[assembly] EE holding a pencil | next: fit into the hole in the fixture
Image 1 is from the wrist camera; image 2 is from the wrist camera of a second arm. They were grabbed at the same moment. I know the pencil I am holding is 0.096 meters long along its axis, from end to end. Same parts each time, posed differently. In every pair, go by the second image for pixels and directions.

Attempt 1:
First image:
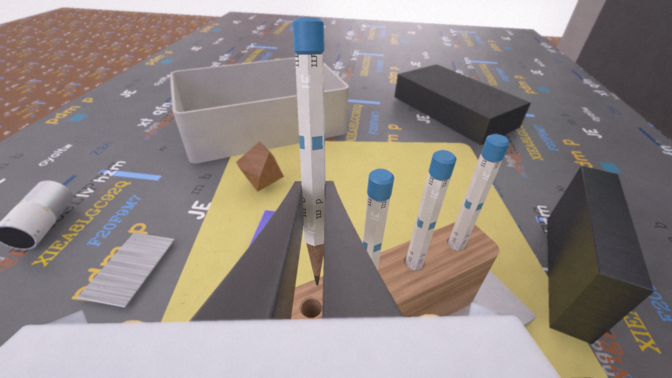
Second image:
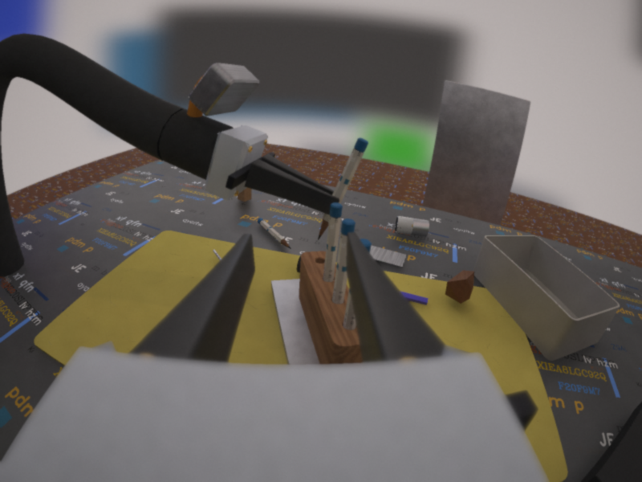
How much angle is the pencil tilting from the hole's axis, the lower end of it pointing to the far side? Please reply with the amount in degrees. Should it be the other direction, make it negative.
2
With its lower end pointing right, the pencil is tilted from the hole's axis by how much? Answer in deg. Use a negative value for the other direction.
-17

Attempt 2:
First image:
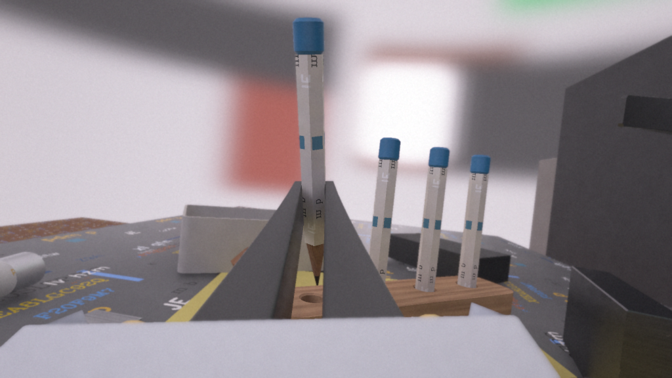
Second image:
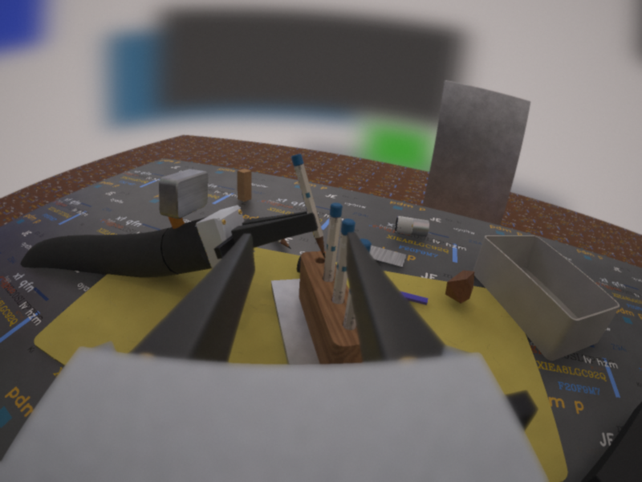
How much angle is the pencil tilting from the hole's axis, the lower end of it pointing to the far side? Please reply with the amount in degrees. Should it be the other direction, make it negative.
-10
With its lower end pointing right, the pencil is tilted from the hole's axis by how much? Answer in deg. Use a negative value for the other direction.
20

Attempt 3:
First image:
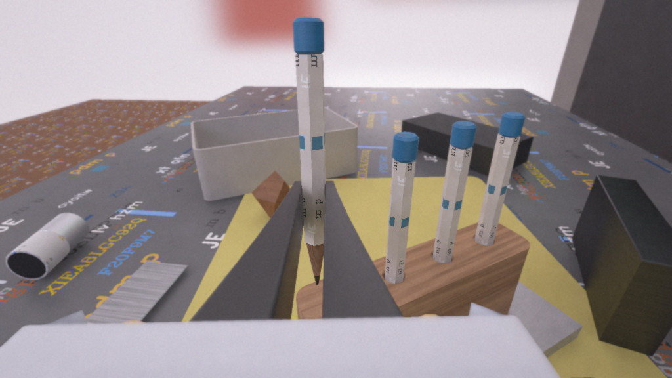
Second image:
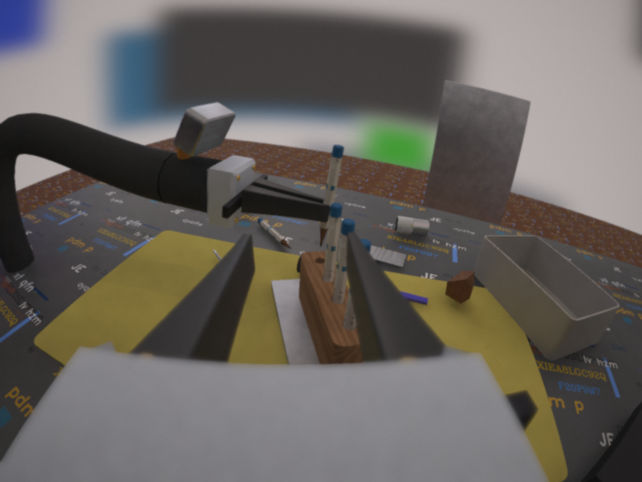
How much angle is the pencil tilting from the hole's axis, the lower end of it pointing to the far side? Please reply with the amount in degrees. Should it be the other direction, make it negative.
1
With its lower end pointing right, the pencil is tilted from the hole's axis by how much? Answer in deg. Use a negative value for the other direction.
-4
